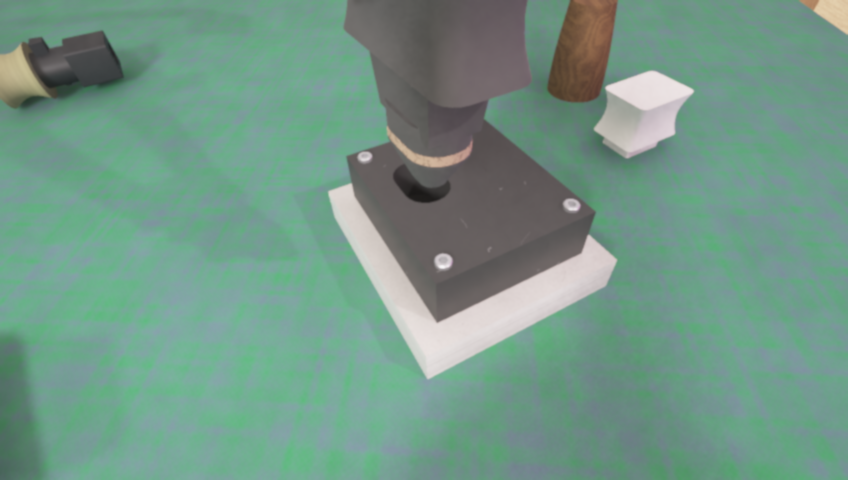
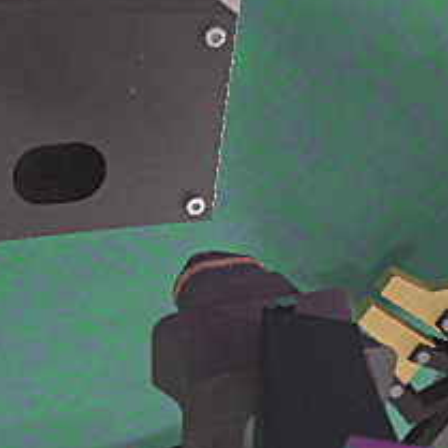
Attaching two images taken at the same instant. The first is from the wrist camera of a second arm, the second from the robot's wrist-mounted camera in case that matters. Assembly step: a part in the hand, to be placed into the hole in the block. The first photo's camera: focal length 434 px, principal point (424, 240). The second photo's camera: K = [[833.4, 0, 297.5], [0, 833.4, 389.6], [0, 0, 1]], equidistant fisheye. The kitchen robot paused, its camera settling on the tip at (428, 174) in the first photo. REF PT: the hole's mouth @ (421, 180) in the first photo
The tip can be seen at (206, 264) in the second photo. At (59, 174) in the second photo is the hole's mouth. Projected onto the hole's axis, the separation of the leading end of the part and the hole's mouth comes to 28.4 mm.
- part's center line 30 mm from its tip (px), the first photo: (427, 53)
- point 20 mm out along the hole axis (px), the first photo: (418, 130)
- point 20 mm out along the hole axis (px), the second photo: (74, 212)
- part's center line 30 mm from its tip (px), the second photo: (251, 337)
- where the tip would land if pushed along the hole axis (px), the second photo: (172, 207)
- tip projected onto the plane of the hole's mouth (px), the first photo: (431, 250)
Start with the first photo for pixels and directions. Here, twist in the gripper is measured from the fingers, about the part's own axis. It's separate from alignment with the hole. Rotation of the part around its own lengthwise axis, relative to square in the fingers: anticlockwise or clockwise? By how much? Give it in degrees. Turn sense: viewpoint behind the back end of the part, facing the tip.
anticlockwise, 6 degrees
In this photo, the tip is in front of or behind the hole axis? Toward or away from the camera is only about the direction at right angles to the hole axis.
in front
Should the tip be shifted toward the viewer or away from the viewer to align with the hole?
away
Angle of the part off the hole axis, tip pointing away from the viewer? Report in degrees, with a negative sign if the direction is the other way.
-1
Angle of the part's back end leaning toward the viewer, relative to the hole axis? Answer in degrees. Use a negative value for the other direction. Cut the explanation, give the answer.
-1
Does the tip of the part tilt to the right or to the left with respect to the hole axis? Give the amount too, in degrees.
left, 1 degree
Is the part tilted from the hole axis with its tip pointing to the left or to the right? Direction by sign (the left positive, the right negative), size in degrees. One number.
1
